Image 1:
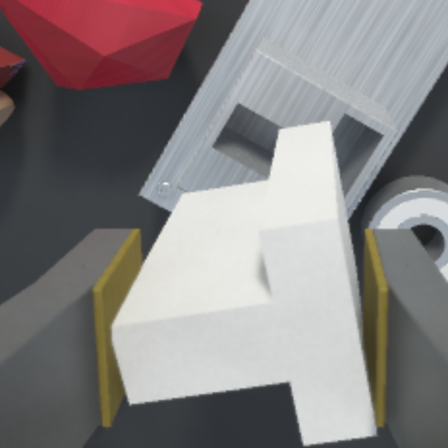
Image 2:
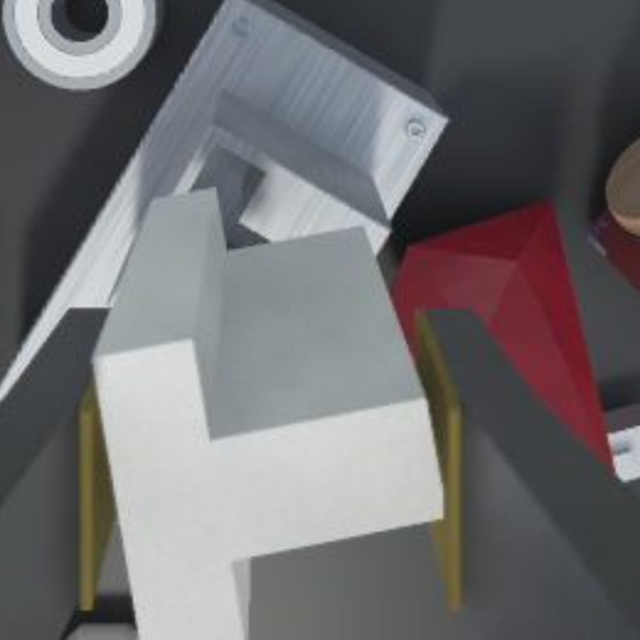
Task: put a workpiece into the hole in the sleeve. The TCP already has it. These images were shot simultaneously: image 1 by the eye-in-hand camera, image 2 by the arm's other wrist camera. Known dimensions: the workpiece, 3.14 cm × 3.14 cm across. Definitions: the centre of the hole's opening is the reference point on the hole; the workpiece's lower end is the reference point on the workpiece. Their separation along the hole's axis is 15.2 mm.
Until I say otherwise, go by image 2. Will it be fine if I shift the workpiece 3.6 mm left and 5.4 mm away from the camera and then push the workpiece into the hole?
Not yet. Turn the workpiece 41° clockwise, as seen from its rear end. Then make that move, and slide it straight in.
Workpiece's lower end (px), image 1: (265, 208)
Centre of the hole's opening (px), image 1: (286, 159)
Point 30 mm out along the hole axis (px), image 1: (281, 213)
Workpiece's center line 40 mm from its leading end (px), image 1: (240, 334)
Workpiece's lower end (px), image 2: (270, 281)
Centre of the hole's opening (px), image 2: (249, 267)
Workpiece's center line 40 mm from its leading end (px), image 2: (278, 467)
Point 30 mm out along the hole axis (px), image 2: (242, 375)
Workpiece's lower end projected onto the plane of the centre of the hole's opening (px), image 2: (270, 237)
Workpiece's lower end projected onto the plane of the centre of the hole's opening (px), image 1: (270, 182)
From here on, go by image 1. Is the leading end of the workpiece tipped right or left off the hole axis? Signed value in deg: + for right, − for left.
1
